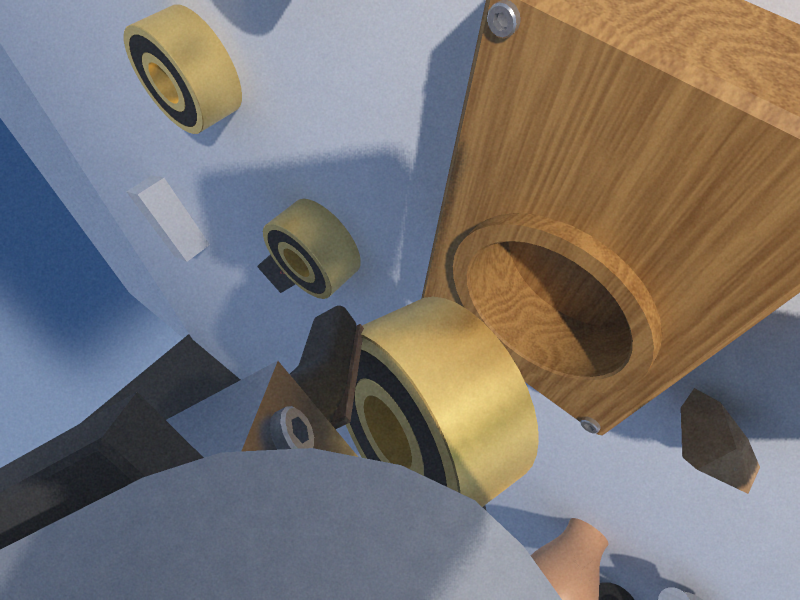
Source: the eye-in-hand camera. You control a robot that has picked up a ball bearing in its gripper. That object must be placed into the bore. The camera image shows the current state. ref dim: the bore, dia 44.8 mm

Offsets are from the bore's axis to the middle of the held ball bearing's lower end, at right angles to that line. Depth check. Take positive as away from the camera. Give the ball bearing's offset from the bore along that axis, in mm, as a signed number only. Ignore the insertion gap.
-1.9
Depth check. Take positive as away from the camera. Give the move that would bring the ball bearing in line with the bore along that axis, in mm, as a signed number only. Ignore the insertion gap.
+1.9
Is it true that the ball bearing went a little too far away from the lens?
No
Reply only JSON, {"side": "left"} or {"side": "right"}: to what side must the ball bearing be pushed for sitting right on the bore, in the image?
{"side": "right"}
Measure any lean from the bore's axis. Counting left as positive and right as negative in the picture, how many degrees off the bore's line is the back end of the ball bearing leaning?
17.3°
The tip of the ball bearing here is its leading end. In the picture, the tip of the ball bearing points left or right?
right
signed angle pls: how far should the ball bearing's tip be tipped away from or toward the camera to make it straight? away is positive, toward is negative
-9.0°
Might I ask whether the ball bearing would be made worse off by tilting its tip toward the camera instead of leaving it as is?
No
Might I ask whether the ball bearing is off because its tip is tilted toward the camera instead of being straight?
No
